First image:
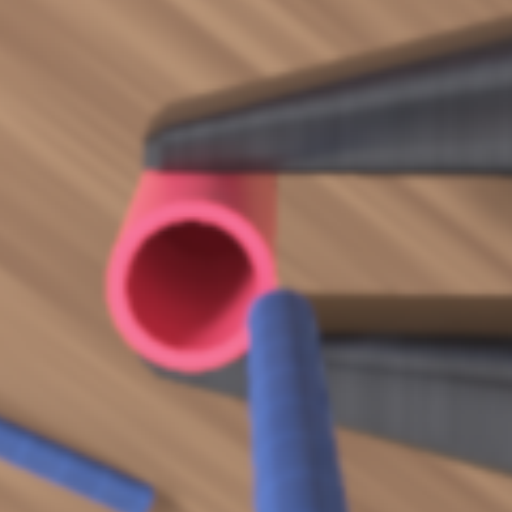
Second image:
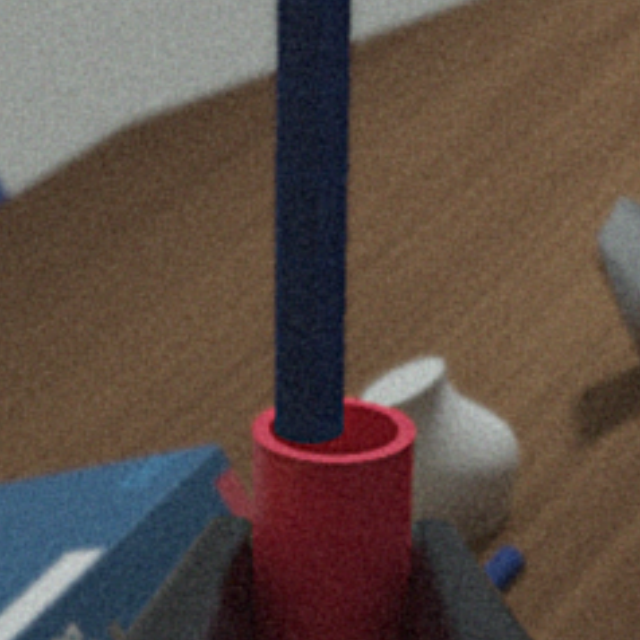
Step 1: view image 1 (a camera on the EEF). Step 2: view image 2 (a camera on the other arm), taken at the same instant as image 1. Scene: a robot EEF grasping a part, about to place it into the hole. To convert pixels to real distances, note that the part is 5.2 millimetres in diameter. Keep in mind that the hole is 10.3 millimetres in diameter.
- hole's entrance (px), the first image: (191, 285)
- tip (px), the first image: (280, 321)
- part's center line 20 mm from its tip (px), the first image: (290, 407)
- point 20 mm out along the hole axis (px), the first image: (175, 362)
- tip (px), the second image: (309, 428)
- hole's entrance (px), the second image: (333, 428)
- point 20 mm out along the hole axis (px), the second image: (339, 181)
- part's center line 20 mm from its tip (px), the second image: (311, 168)
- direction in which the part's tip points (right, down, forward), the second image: [-0.02, 0.94, 0.35]
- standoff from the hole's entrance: 3 mm
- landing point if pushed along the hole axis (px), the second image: (308, 464)
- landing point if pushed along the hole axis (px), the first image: (280, 310)
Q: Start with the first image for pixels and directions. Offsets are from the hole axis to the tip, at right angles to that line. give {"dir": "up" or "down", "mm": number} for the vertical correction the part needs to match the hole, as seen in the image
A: {"dir": "up", "mm": 2}
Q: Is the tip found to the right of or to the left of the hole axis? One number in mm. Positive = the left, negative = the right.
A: -7
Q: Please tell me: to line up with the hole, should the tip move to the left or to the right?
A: left
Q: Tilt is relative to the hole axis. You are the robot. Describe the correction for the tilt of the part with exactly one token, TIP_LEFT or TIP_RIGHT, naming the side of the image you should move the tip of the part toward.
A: TIP_RIGHT
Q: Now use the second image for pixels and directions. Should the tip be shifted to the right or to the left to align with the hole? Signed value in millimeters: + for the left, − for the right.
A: -2
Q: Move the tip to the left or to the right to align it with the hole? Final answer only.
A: right
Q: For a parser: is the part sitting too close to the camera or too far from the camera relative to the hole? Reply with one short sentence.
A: It is too close to the camera.
